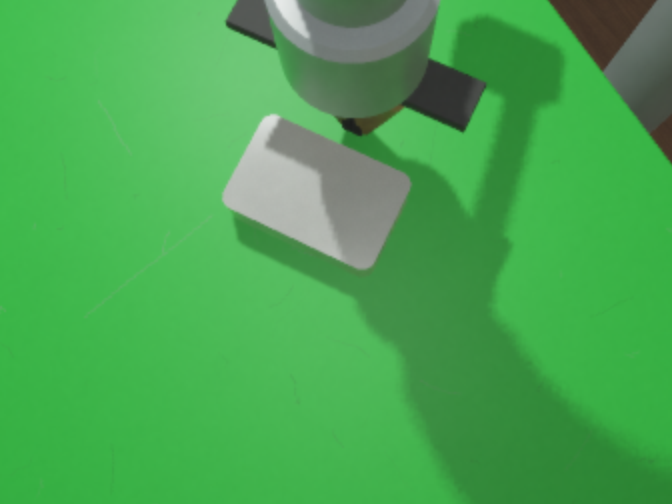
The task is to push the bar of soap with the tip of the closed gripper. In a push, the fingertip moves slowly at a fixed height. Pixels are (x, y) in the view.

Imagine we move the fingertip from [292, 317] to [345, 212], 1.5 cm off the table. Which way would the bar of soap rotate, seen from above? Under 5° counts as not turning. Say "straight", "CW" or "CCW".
CCW
